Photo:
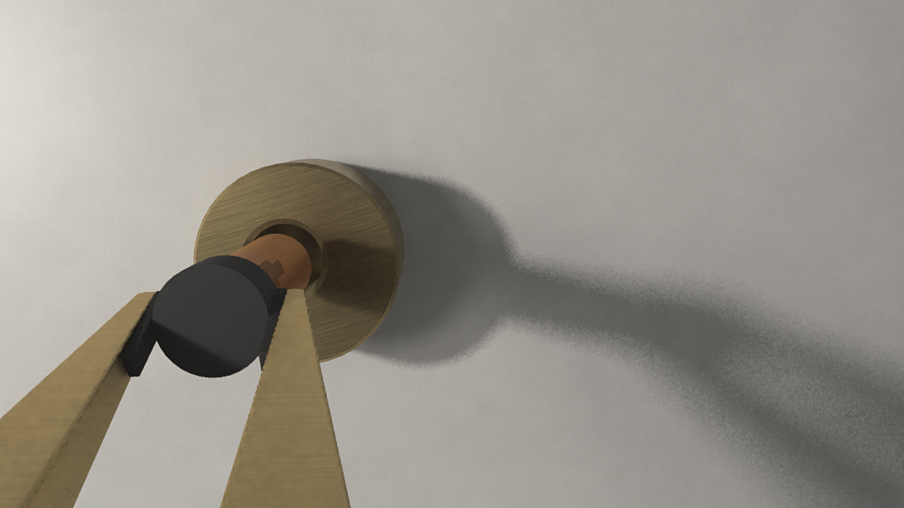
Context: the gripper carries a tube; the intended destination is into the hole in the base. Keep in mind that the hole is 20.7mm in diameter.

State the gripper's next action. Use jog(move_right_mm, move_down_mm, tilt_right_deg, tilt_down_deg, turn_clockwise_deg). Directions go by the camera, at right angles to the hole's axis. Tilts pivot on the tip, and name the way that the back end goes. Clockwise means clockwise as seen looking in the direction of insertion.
jog(-0.6, 0.5, 0, 0, 0)

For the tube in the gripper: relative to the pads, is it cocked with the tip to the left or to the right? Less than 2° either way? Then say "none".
none

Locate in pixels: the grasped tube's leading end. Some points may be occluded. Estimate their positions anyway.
(277, 267)

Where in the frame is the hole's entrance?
(284, 261)

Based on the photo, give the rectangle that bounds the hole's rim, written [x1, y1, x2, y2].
[246, 224, 321, 298]

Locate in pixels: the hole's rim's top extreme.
(283, 224)

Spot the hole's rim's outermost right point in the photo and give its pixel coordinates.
(321, 261)

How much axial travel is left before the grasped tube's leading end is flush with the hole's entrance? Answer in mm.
Unclear when looking along the axis: about 5 to 29 mm. A look from the side would help.

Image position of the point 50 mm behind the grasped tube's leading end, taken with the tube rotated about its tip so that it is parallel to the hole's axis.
(227, 309)

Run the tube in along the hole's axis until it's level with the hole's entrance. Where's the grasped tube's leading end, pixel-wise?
(286, 259)
